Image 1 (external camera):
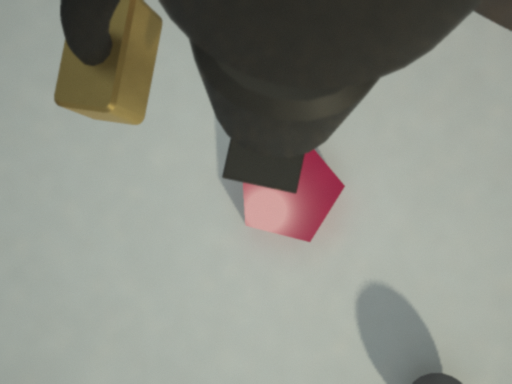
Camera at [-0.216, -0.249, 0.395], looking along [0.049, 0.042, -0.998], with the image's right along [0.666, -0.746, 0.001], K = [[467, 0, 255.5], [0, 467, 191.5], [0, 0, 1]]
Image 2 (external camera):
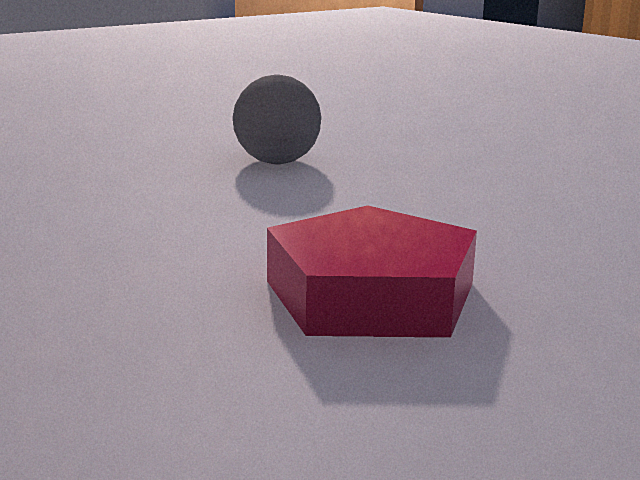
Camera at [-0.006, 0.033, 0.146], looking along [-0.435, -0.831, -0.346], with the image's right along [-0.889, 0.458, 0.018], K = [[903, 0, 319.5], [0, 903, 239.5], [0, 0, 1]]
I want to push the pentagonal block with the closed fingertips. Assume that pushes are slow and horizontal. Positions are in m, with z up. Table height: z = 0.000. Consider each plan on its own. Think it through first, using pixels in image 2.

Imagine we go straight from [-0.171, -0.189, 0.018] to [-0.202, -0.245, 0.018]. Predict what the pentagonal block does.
Center of mass: [373, 268]
Path: [451, 319] to [434, 250]
Looking along the push, its line passes 0.024 m right of the center of mass.
Pushing on the right turns it counterclockwise.
Answer: It slides, and turns counterclockwise by about 35° (seen from above).

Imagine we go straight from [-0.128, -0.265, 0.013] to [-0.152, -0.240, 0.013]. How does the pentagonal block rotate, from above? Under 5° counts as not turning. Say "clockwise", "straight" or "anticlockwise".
Center of mass: [373, 268]
Path: [241, 275] to [327, 287]
Looking along the push, its line passes 0.027 m right of the center of mass.
Pushing on the right turns it counterclockwise.
Answer: anticlockwise

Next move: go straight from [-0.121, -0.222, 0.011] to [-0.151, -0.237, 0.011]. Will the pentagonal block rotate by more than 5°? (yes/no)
Center of mass: [373, 268]
Path: [271, 329] to [328, 297]
The line of the push goes through the center of mass.
That leaves almost no lever to turn it.
Answer: no

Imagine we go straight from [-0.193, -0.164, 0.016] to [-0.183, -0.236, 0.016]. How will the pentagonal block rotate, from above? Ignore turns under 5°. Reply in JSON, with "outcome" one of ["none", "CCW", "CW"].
Center of mass: [373, 268]
Path: [553, 343] to [403, 271]
Looking along the push, its line passes 0.001 m right of the center of mass.
That leaves almost no lever to turn it.
Answer: {"outcome": "none"}
